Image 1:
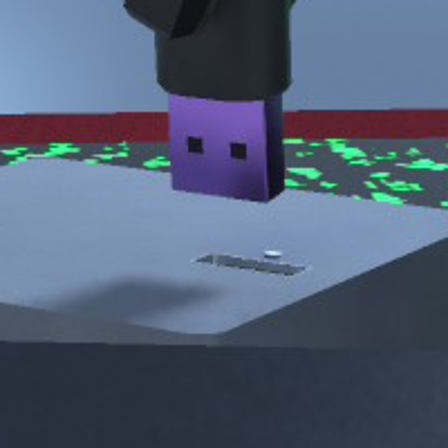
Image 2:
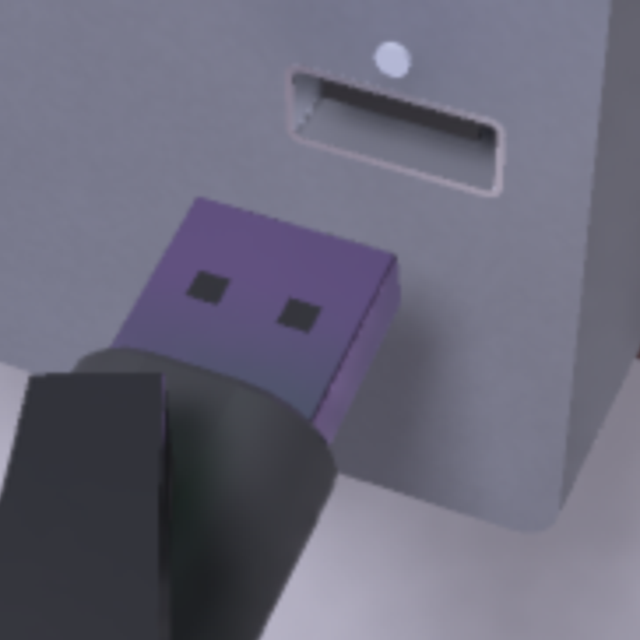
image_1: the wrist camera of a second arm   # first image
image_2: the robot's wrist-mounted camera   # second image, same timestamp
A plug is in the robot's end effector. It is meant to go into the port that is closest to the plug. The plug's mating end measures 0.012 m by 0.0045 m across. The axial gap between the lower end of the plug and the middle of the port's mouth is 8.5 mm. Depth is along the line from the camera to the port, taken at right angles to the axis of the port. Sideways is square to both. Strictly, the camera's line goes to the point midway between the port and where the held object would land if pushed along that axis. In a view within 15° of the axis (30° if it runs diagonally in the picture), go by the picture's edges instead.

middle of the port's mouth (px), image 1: (251, 264)
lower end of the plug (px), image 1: (228, 191)
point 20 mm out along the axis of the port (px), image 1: (258, 86)
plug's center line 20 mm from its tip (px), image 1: (221, 15)
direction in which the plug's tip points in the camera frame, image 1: [0.05, 0.93, 0.36]
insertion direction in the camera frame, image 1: [-0.03, 0.97, 0.22]
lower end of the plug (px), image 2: (300, 247)
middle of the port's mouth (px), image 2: (393, 130)
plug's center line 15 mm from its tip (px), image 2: (184, 463)
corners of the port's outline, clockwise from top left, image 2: (292, 69), (498, 126), (494, 192), (294, 134)
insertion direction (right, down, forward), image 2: [0.39, -0.68, 0.62]
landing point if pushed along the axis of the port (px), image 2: (361, 153)
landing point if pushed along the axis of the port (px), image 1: (225, 266)
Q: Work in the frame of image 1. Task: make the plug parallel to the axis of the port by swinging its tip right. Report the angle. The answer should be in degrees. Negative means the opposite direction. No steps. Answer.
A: -4
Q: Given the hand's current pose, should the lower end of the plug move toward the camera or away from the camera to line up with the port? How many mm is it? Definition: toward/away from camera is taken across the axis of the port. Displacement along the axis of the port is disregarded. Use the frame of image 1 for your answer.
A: away, 1 mm
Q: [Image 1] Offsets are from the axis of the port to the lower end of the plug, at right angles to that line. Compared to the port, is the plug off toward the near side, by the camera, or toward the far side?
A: Toward the near side, 1 mm.
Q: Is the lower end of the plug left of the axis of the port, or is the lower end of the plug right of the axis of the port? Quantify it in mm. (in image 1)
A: left, 3 mm
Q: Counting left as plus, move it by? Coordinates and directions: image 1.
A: -3 mm
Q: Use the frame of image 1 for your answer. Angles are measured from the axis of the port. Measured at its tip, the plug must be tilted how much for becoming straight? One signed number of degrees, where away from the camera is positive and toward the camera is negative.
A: -8°
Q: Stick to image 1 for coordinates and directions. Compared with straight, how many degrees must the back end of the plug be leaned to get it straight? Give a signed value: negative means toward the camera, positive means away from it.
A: +8°
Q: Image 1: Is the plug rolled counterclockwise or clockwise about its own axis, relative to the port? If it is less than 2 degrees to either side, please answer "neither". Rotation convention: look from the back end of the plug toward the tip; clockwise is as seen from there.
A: neither
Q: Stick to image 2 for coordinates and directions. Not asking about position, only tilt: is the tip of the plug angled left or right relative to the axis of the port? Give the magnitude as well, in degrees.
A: left, 4 degrees
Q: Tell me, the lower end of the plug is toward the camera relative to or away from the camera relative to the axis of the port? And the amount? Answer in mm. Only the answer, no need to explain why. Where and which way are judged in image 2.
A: away, 3 mm
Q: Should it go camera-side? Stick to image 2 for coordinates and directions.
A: Yes.
